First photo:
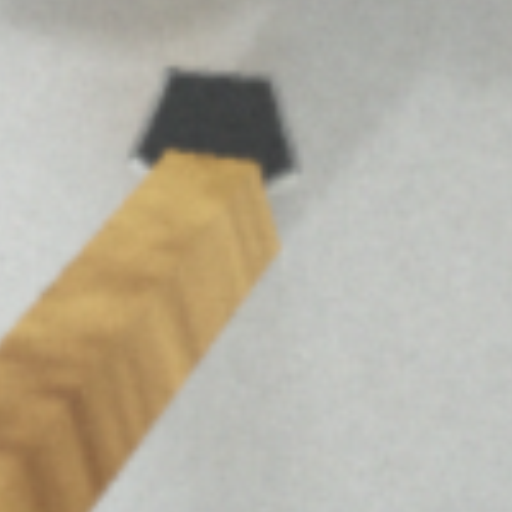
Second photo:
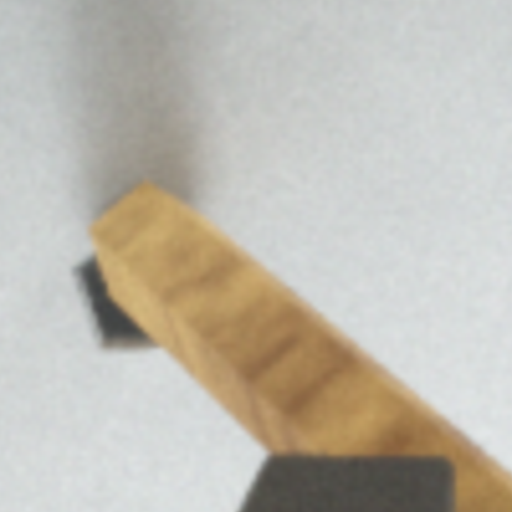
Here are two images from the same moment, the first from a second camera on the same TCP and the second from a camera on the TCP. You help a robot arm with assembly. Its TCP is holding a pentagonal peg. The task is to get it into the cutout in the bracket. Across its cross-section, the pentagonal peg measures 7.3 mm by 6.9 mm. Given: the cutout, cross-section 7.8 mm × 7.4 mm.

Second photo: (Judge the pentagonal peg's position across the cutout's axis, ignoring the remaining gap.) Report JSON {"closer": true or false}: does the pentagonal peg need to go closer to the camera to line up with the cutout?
{"closer": false}

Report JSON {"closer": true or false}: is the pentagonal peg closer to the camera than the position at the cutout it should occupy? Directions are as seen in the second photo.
{"closer": true}

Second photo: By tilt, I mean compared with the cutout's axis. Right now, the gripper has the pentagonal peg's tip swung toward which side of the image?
Left
